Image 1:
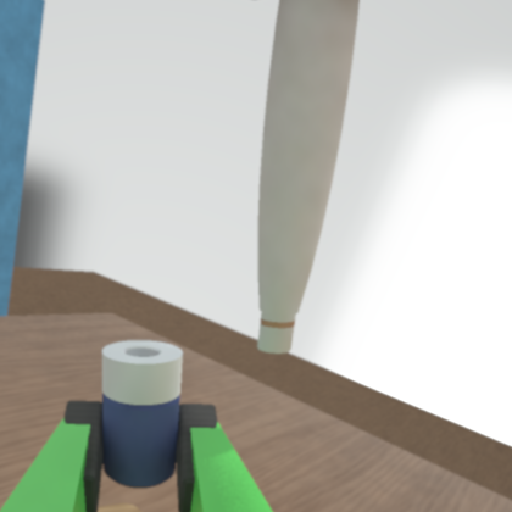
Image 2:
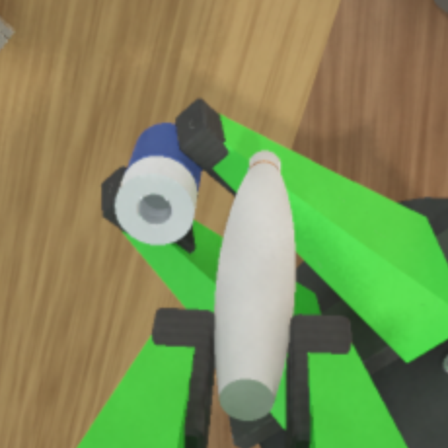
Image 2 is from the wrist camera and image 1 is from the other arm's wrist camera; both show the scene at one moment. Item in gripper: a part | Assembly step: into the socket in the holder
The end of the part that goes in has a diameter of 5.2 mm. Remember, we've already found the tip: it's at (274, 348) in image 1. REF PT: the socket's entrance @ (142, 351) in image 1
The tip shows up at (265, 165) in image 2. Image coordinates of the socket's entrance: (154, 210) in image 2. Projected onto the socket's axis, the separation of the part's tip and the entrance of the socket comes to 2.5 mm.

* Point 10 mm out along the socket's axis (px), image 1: (143, 292)
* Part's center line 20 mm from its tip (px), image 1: (291, 212)
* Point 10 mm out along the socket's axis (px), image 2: (147, 238)
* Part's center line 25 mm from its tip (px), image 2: (259, 239)
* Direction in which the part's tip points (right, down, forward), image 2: [0.04, -0.60, 0.80]
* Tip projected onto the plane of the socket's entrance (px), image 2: (265, 158)
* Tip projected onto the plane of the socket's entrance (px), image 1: (271, 364)

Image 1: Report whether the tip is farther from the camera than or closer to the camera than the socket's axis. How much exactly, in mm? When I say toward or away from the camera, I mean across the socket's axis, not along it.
3 mm closer

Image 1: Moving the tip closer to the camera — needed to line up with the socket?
No

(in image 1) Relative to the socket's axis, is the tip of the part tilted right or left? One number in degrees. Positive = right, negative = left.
0.8

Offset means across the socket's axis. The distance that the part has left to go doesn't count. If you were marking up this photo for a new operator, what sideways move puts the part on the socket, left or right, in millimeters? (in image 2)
Left, 17 mm

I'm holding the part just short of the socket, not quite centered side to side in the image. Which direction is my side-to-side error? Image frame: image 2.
Rightward.
